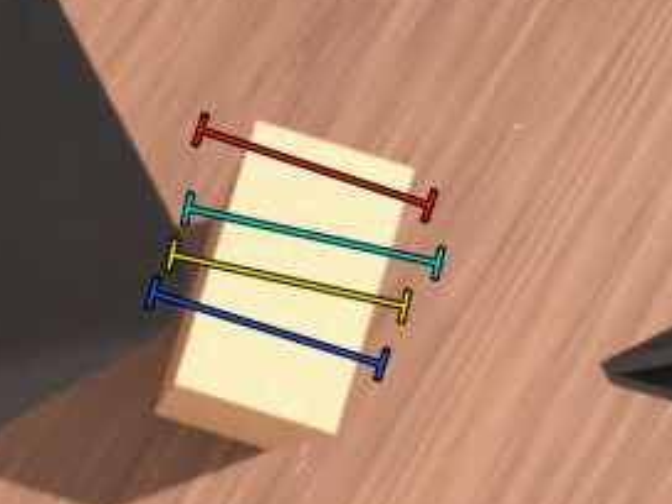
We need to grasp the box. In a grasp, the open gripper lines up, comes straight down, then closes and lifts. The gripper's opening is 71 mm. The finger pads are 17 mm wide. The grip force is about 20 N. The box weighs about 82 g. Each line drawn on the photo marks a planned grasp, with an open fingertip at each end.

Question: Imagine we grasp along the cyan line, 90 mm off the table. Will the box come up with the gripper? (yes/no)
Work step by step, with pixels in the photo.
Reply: Open fingertips: [187, 208] and [438, 263]
Way in: clear.
The fingers overlap it by 6 mm from their tips.
Width at the pads: 45 mm
Once gripped, the pads press on it about 5° from head-on.
Weight: about 82 g
Center of mass: [265, 308], 14 mm horizontally from the middle of where it's gripped
The pads can hold that.
Answer: yes
